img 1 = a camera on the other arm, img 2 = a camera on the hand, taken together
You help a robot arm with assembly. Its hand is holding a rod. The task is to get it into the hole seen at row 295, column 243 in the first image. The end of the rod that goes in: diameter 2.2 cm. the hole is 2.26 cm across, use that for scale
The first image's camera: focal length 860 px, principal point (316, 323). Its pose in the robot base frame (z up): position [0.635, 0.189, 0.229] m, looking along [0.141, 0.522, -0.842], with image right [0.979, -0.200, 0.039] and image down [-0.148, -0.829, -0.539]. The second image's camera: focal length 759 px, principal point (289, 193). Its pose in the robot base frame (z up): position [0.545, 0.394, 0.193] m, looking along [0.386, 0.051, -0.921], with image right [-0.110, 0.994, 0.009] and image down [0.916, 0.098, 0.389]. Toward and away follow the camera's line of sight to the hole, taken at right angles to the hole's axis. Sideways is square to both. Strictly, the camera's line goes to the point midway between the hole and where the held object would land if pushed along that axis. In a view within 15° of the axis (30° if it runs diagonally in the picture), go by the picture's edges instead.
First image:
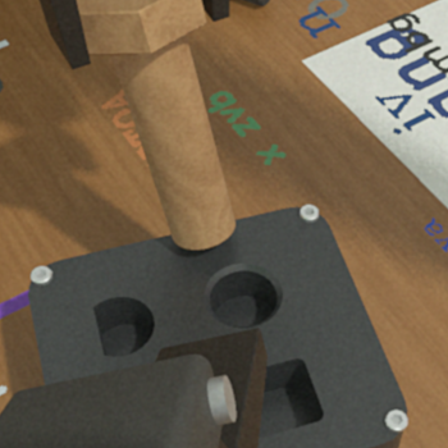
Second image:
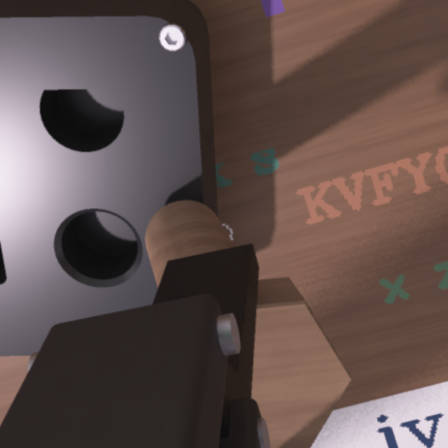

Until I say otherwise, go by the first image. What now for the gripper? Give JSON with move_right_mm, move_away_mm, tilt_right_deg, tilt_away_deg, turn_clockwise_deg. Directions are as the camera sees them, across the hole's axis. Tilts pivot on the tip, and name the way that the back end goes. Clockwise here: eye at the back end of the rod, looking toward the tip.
{"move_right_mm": 11.3, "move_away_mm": -24.7, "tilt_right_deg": 9, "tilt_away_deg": -14, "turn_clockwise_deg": 0}
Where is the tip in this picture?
(203, 228)
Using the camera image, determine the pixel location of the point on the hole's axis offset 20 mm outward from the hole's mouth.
(241, 258)
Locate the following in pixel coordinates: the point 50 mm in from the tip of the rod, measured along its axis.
(164, 98)
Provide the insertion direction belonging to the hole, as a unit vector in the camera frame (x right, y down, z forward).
[-0.04, 0.54, 0.84]
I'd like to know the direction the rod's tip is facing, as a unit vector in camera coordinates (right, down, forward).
[0.14, 0.71, 0.69]
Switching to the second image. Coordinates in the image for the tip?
(184, 237)
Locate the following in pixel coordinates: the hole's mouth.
(98, 248)
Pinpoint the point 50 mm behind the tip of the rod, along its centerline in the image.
(216, 311)
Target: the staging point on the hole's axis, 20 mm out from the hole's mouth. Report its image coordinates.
(81, 282)
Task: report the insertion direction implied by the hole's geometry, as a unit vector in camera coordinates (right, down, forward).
[-0.01, -0.39, 0.92]
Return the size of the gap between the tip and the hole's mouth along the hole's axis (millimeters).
6 mm
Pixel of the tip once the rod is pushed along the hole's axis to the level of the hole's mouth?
(186, 228)
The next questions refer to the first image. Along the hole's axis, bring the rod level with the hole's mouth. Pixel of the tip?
(204, 239)
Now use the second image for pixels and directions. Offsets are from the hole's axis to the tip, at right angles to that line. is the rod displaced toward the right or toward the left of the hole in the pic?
toward the right
